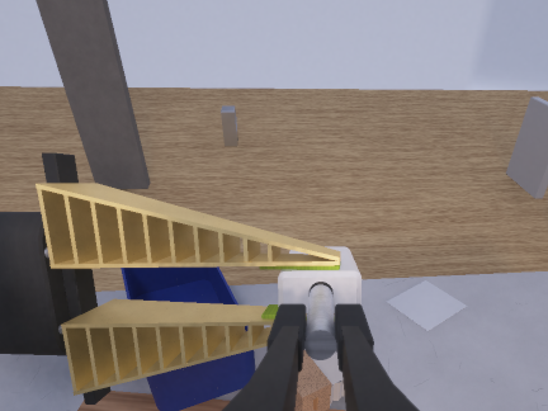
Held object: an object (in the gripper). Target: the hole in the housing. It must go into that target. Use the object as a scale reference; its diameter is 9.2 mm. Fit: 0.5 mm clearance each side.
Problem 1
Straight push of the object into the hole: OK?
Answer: Yes. It's lined up and straight, so guide it straight in.
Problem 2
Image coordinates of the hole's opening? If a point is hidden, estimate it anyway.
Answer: [321, 293]
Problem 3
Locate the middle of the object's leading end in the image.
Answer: [320, 295]
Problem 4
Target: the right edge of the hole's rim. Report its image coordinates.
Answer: [333, 293]
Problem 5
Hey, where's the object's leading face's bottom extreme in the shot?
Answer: [320, 306]
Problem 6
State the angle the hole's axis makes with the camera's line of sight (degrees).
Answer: 15°
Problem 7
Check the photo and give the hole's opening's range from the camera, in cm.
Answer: 17.0 cm
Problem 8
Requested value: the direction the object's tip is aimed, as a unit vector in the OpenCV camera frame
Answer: [0.00, -0.27, 0.96]
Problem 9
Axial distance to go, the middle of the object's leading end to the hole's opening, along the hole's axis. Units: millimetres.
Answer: Unclear from nearly end-on: probably 0 to 7 mm. A look from the side would help.
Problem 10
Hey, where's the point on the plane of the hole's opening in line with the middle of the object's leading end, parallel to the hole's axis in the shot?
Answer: [320, 294]
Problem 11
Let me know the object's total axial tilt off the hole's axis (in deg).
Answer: 0°
